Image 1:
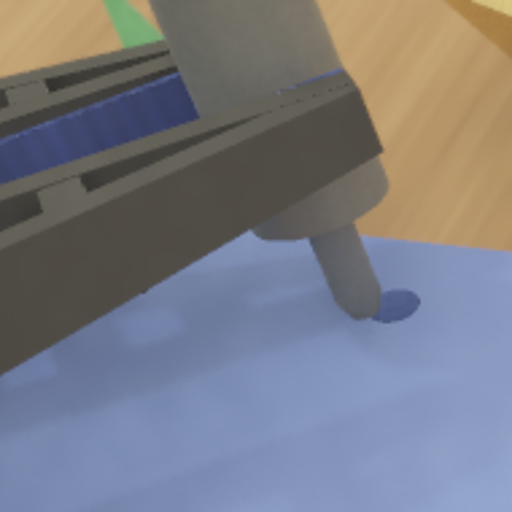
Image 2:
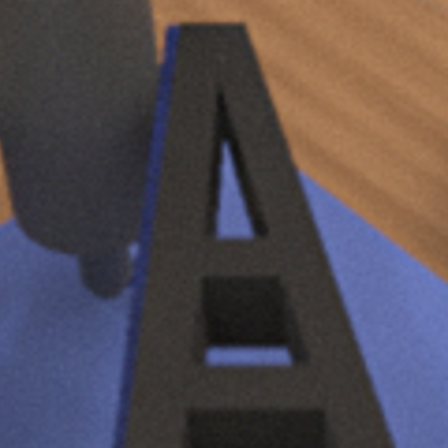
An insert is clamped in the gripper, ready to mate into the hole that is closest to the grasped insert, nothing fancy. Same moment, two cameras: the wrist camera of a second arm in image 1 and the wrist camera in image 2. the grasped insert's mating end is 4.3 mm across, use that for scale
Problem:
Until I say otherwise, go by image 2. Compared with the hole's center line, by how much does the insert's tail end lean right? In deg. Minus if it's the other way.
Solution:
-11

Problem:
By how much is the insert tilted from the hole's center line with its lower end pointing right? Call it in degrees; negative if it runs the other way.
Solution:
11

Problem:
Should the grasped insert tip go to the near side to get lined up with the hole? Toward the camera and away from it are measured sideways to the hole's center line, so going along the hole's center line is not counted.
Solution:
no

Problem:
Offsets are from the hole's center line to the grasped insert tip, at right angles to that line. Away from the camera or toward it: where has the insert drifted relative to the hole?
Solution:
Toward it

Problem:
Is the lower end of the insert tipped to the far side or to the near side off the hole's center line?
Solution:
far side

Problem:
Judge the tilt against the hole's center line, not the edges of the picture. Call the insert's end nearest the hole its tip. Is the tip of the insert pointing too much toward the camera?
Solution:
No

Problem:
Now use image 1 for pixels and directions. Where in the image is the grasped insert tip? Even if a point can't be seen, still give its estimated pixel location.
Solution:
(365, 312)

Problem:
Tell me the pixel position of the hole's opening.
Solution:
(393, 305)

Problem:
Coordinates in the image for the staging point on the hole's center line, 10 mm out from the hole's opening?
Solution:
(364, 215)

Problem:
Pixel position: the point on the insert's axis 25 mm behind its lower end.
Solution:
(256, 54)

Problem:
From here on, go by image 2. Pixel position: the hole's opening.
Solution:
(110, 268)

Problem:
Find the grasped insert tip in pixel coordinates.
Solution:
(108, 288)

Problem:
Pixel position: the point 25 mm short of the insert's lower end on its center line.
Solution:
(70, 61)

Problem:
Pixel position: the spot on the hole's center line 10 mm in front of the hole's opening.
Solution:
(122, 181)

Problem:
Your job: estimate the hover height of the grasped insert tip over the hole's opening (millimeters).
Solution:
0.4 mm

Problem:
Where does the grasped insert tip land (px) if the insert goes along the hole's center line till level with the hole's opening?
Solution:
(108, 291)

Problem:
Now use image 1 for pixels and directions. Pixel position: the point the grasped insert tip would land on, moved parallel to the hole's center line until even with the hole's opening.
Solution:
(367, 316)

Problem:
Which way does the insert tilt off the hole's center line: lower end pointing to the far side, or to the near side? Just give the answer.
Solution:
near side

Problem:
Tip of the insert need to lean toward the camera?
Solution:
No
